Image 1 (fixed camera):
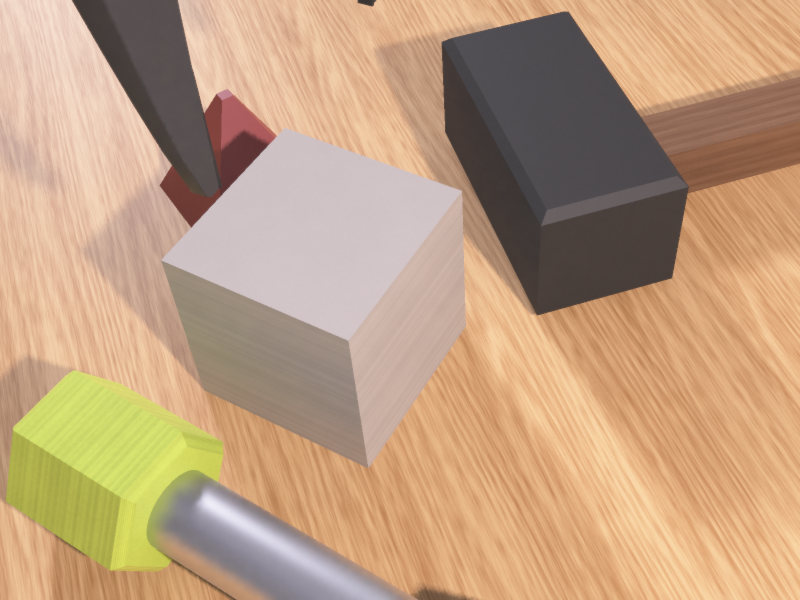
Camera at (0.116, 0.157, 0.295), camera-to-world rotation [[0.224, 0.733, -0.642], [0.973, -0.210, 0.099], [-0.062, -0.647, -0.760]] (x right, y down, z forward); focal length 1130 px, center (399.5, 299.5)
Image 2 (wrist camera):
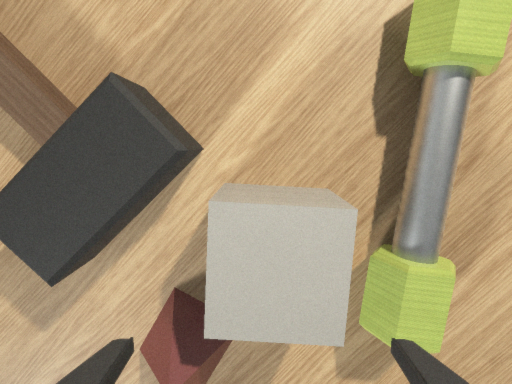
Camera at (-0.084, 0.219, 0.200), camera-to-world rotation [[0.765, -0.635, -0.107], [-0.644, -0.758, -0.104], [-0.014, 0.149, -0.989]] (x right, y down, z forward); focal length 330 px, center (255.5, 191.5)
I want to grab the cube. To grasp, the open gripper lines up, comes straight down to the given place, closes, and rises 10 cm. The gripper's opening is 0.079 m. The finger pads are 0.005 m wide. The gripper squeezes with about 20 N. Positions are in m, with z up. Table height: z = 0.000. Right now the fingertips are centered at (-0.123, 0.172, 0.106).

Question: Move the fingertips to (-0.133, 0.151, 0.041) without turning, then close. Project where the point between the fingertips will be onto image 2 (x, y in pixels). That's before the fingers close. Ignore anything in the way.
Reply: (273, 307)

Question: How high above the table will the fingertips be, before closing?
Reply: 0.041 m

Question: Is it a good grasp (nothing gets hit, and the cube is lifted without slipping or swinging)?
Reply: Yes

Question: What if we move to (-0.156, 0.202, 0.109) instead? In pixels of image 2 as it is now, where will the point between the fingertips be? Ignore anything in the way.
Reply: (112, 342)

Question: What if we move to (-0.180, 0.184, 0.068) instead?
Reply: (143, 347)

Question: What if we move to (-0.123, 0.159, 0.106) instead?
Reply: (287, 373)

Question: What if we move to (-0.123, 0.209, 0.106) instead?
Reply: (181, 256)
